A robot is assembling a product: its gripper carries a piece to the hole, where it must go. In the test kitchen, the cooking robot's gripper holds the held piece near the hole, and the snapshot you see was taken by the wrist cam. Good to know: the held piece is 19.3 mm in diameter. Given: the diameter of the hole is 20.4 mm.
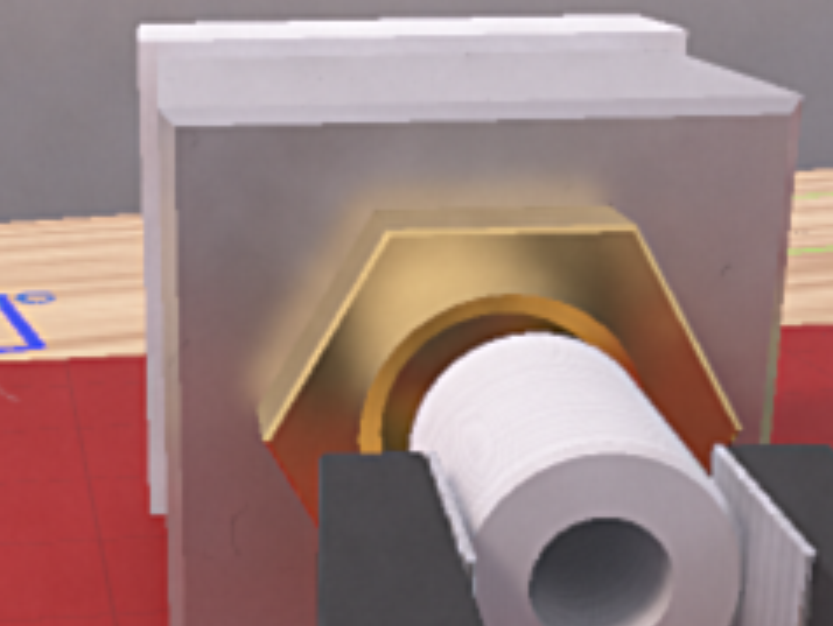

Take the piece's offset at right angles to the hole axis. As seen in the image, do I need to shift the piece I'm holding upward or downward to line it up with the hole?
downward
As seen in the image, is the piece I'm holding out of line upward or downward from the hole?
upward
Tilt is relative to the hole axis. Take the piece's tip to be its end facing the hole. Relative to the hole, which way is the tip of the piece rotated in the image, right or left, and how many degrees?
Right, 2 degrees
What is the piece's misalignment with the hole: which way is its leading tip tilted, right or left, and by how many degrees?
Right, 2 degrees
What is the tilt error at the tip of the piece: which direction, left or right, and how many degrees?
Right, 2°
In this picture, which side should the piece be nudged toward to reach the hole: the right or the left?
It should be nudged toward the left.
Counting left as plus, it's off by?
-0.8 mm
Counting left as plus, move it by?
0.8 mm
